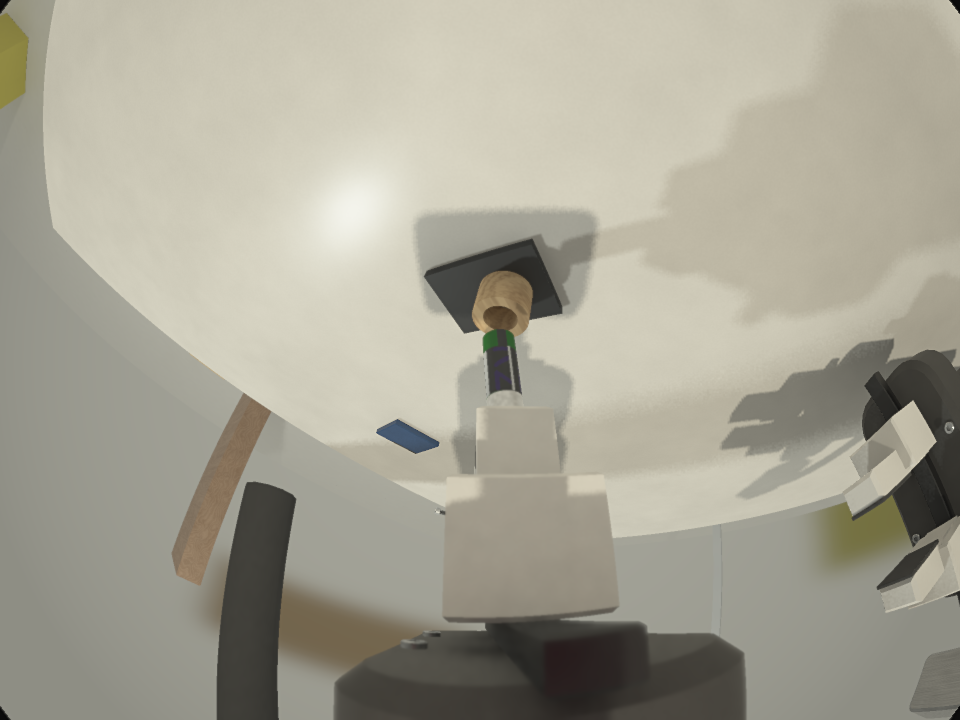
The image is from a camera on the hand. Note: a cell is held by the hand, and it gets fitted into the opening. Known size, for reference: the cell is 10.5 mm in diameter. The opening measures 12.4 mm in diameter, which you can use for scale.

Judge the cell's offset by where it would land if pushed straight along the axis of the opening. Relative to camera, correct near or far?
Far
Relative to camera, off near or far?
Near
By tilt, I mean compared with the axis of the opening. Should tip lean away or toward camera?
away
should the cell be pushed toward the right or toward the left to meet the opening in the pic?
toward the left
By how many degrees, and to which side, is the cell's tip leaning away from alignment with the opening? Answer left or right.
13.9 degrees, left
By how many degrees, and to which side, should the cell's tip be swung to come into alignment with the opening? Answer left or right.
13.9 degrees, right
